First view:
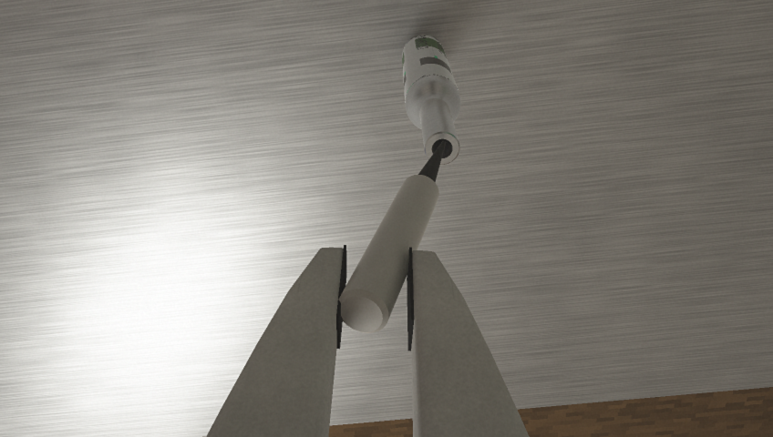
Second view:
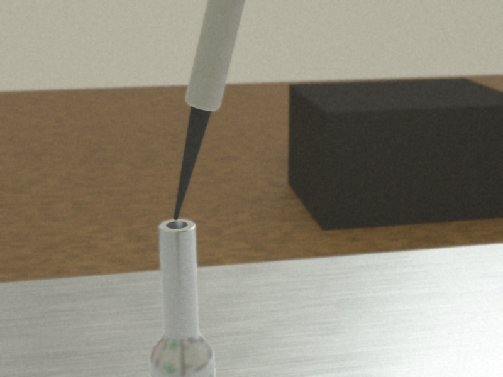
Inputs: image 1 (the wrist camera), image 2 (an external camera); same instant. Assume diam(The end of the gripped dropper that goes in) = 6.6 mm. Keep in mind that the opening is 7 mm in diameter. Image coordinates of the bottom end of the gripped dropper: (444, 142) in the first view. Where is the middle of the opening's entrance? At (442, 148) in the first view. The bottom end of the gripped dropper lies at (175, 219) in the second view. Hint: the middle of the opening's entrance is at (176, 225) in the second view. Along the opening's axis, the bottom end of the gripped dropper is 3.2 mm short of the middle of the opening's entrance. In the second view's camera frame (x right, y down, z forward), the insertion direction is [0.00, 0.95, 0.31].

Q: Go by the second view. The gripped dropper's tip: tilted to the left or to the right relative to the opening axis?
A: left

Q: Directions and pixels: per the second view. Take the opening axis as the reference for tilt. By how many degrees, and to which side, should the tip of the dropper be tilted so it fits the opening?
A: 14.4° to the right
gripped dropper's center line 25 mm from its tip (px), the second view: (192, 144)
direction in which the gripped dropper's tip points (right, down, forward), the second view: [-0.24, 0.93, 0.27]
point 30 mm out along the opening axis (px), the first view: (449, 186)

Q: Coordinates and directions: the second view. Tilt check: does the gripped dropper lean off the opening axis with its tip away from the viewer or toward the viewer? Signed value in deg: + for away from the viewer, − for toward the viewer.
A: -0.3

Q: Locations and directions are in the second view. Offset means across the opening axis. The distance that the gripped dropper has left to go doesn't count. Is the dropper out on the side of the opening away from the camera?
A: No

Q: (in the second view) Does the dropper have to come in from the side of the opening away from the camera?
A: No
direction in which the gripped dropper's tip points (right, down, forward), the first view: [0.24, -0.47, 0.85]
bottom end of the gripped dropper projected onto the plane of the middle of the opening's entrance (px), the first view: (443, 138)
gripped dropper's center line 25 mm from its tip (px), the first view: (429, 173)
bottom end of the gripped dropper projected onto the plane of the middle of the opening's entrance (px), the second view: (175, 229)

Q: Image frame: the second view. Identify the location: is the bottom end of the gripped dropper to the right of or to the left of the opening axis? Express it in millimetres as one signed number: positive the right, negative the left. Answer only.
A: -0.4

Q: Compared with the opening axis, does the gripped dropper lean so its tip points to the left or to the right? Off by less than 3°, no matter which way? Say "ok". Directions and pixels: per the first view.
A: right

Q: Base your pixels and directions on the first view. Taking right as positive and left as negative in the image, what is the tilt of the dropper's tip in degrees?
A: 14.2°
